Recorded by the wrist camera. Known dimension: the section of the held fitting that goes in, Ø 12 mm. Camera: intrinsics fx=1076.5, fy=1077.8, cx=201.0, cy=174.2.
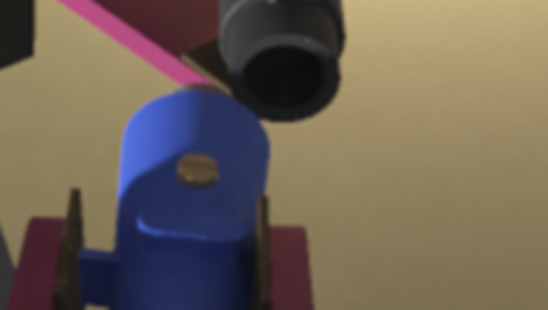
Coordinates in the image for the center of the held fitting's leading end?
(200, 111)
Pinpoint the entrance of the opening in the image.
(284, 80)
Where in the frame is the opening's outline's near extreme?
(285, 47)
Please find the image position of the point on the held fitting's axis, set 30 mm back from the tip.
(185, 251)
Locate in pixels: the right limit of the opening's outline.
(324, 80)
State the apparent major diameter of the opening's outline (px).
80 px
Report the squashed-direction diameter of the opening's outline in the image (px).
63 px
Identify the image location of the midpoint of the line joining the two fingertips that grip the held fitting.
(169, 245)
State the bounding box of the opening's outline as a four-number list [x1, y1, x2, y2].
[244, 47, 324, 111]
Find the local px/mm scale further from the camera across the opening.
5.2
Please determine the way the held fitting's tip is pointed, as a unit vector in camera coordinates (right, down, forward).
[0.07, -0.67, 0.74]
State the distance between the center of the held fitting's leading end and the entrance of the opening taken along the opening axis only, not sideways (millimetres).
2.8 mm
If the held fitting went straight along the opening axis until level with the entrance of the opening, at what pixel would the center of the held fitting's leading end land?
(201, 100)
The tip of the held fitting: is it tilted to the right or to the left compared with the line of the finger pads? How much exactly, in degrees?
right, 2°
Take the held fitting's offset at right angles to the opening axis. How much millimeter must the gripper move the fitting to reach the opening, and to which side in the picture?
13.0 mm to the right
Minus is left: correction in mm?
13.0 mm
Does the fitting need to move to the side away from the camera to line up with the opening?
No
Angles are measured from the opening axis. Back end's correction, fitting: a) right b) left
a
